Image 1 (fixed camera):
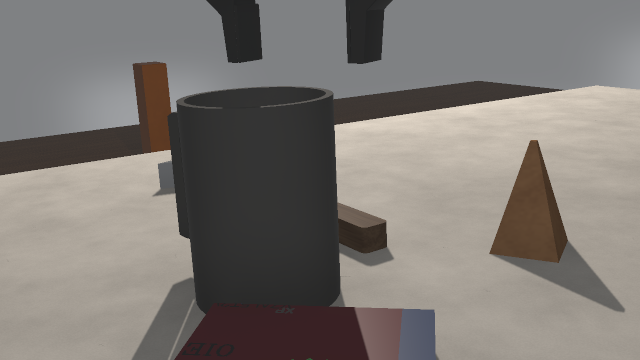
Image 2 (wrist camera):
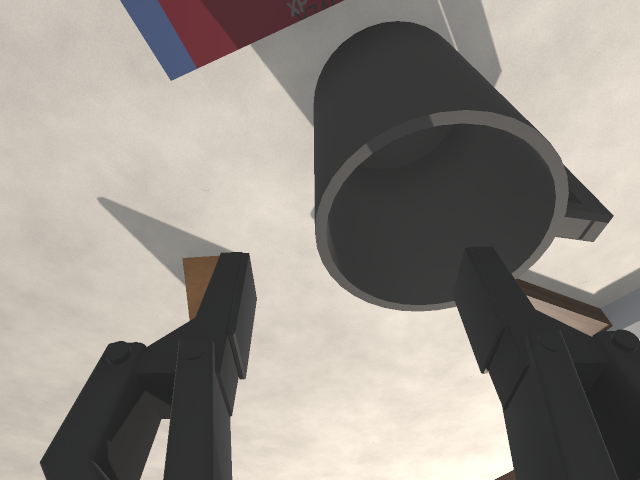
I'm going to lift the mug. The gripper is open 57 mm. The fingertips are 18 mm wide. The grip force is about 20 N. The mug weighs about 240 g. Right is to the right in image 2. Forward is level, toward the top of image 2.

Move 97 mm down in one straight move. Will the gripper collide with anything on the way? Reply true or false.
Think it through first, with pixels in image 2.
Path of the gripper's tip: (355, 273) to (338, 127)
Height above the table: 120 mm to 23 mm
After 79 mm, the body of the gripper hits the mug at (328, 214).
Answer: true
